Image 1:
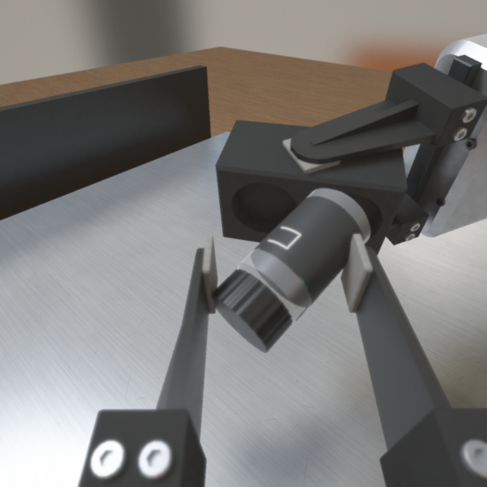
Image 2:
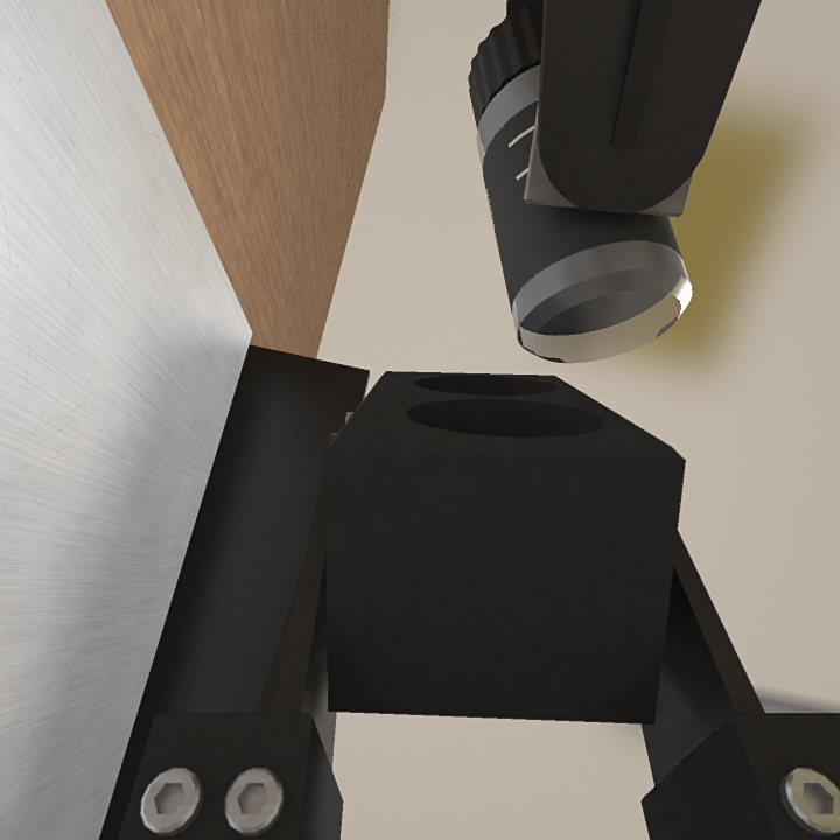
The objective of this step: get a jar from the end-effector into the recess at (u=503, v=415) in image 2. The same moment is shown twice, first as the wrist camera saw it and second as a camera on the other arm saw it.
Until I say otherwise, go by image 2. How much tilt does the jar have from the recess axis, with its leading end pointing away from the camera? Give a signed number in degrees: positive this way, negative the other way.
-29
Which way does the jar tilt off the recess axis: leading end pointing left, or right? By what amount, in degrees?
right, 15°
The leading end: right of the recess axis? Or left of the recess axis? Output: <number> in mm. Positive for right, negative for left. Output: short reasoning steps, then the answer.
Leading end at (604, 330), recess at (503, 415)
Gap along the axis ≈ 12.9 mm
Pushed straight in, it lands at (597, 412)
Its miss has a component of 93.6 px right
Scale that way ≈ 6.58 px/mm
Offset = 93.6 / 6.58 = 14.2 mm
=> 14.2
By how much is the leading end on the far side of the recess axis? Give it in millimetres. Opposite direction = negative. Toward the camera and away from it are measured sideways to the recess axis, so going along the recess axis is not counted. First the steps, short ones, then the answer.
Image 2: leading end at (604, 330), recess at (503, 415)
Image 1: leading end at (340, 214), recess at (344, 220)
Let g be the gap along the axis, d the offset away from image 2's camera, and s the offset to the right in image 2
s ≈ 14.2 mm
In image 2 it looks 13.8 mm out along the axis: 0.98 g + 0.18 d - 0.01 s = 13.8
In image 1 it looks -1.4 mm across the axis (right is positive): -0.93 d + 0.36 s = -1.4
Solving: g = 12.9 mm, d = 7.0 mm
=> 7.0
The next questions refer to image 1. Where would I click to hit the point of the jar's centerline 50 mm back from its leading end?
(248, 311)
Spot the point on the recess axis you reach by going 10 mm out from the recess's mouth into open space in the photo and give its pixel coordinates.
(343, 237)
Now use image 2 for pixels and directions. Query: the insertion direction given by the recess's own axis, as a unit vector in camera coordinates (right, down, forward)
[-0.02, 0.98, 0.20]
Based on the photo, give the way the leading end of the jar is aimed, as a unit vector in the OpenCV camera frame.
[0.13, 0.93, -0.33]
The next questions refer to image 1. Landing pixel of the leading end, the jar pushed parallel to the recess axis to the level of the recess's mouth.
(342, 191)
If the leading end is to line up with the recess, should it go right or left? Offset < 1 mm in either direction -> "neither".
right
